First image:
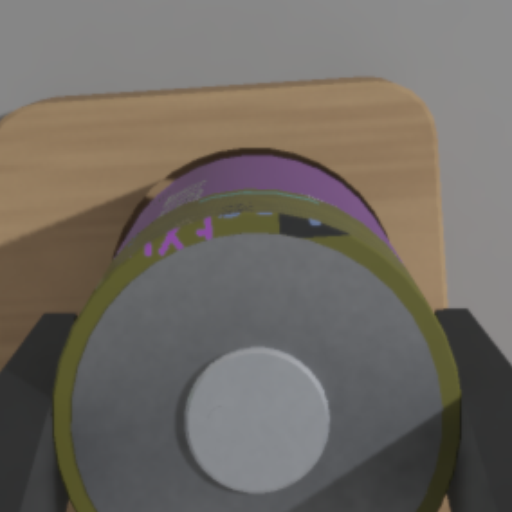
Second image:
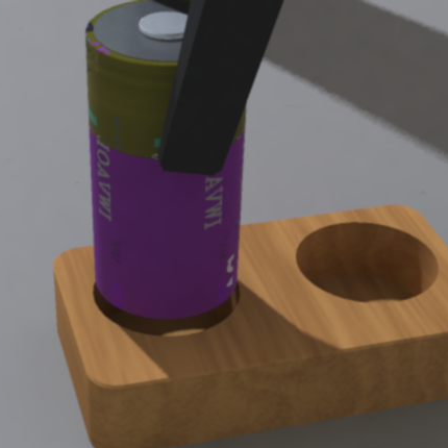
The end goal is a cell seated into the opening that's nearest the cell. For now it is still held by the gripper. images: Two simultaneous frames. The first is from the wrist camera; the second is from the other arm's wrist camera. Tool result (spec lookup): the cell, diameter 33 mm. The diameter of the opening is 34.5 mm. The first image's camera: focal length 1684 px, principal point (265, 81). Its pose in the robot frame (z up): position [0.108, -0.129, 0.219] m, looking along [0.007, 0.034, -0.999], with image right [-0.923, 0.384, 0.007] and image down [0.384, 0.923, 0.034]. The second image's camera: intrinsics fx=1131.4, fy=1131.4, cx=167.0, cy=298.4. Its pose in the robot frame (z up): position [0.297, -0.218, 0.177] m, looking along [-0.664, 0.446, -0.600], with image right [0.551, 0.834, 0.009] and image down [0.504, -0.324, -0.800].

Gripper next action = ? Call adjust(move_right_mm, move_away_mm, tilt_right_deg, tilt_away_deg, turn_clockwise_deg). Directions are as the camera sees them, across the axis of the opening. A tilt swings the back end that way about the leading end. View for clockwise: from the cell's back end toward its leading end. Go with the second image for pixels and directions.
adjust(0.1, -0.3, 0, 0, 0)
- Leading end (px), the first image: (256, 296)
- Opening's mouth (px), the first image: (253, 292)
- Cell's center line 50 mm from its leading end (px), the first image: (256, 388)
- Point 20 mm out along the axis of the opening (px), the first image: (253, 322)
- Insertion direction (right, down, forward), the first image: [-0.01, -0.03, 1.00]
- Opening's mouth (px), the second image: (166, 290)
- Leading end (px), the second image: (166, 276)
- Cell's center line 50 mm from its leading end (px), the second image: (167, 79)
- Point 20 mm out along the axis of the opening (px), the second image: (167, 218)
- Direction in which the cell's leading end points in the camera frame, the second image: [-0.01, 0.80, 0.60]
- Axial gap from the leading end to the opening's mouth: 0.37 cm
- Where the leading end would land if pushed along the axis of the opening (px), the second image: (165, 289)
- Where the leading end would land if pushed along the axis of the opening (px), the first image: (256, 291)
